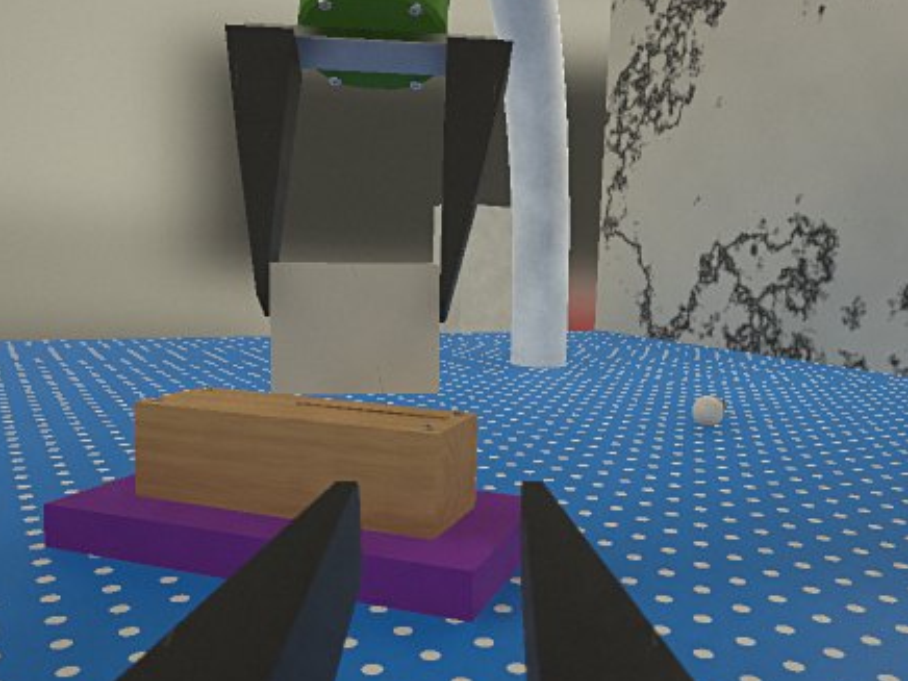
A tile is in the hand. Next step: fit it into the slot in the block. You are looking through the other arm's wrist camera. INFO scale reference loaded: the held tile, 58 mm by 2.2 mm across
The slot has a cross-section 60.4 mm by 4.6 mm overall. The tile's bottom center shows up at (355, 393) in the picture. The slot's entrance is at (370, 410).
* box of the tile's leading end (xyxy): [271, 393, 438, 394]
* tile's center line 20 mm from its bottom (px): (355, 336)
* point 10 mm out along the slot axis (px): (371, 383)
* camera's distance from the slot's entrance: 31.2 cm
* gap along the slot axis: 7.9 mm
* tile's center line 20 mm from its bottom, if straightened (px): (356, 336)
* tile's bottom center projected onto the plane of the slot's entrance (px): (355, 416)
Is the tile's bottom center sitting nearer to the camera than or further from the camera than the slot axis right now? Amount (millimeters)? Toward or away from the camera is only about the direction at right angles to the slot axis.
Unclear from this view: probably between 21.0 mm nearer and 4.0 mm nearer. A closer look or another angle would help.
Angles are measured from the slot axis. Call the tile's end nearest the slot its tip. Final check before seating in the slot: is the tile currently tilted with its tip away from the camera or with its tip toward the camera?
It is tilted with its tip 5° toward the camera.
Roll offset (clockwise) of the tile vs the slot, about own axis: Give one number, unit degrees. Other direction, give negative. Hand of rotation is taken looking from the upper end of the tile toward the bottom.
-22
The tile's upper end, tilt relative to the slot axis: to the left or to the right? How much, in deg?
1 degree left
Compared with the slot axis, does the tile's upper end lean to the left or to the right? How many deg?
1 degree left
